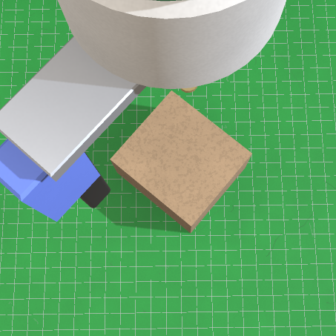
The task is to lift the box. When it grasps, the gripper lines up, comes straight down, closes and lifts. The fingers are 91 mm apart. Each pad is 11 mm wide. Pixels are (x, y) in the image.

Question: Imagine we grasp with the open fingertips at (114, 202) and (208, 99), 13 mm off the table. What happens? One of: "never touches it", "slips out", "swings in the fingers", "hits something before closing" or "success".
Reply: success
